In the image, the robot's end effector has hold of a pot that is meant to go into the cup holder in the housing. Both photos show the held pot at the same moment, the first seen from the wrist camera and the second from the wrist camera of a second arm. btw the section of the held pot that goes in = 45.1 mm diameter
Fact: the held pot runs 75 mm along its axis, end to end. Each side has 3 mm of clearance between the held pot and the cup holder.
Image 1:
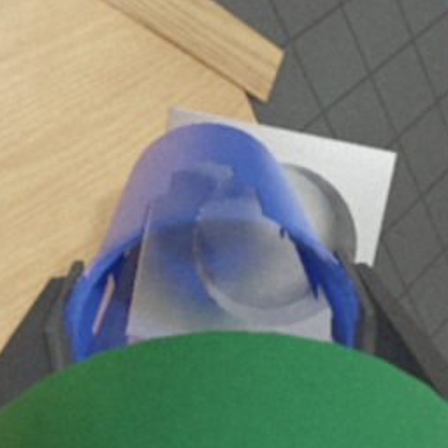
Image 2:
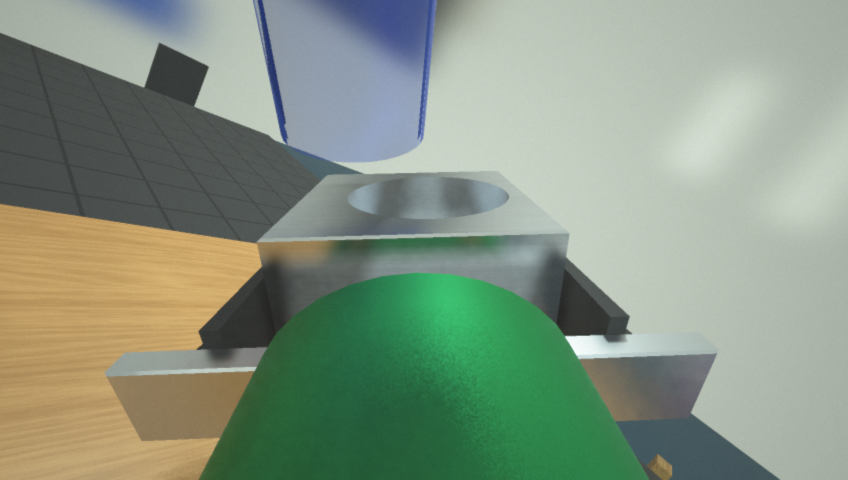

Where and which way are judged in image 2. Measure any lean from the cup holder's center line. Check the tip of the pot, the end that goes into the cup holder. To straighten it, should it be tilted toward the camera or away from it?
Toward the camera
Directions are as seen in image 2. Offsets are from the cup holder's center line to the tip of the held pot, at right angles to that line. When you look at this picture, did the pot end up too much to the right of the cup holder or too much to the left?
left
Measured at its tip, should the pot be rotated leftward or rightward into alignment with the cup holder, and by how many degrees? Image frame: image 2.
Rightward, 4°
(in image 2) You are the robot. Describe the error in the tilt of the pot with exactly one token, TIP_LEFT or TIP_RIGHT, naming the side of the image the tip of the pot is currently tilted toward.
TIP_LEFT
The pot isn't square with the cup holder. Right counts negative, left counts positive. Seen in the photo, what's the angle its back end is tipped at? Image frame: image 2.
-4°
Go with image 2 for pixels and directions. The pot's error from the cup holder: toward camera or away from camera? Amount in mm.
Away from camera, 10.0 mm.
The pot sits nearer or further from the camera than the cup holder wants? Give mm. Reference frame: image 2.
Further, 10.0 mm.
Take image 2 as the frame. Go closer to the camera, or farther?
Closer.
